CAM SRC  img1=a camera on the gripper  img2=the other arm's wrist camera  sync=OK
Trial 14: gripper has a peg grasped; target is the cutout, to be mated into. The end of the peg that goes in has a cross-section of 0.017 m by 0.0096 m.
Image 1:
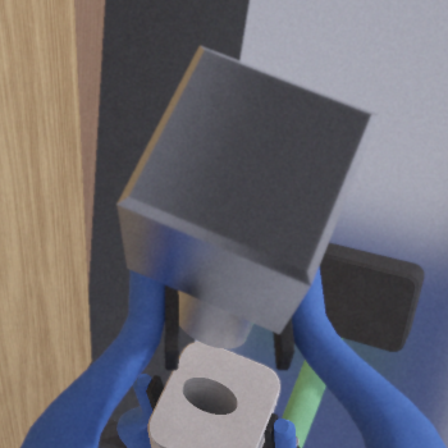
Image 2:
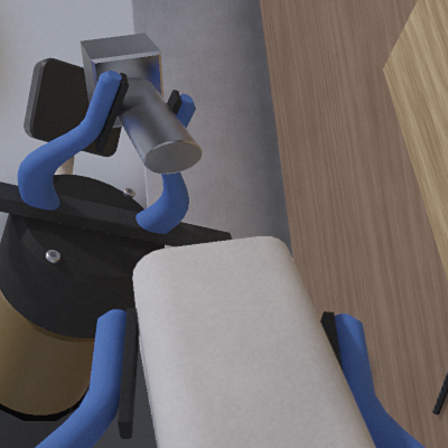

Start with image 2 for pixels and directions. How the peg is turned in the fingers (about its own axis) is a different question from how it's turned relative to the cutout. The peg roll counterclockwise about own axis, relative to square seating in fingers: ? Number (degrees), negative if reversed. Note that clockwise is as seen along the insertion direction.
-24.2
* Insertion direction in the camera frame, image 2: [0.18, 0.74, -0.65]
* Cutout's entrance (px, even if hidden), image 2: (222, 296)
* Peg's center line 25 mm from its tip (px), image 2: (151, 124)
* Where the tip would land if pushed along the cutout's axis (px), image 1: (207, 406)
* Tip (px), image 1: (211, 324)
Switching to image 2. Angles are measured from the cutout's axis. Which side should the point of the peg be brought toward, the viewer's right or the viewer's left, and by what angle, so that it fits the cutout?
The viewer's left, 8.0°
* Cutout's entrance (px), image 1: (209, 395)
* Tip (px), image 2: (173, 157)
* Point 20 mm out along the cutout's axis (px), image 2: (203, 236)
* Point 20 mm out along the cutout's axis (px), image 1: (210, 371)
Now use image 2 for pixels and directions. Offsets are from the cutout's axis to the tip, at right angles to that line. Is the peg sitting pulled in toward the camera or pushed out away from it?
Pushed out away from the camera, 3 mm.
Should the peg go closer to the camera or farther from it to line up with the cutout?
Closer
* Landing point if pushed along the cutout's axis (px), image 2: (218, 307)
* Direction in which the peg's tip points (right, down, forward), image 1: [-0.02, 0.33, 0.94]
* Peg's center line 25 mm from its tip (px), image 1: (219, 292)
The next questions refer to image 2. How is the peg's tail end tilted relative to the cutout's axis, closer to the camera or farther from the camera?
Farther
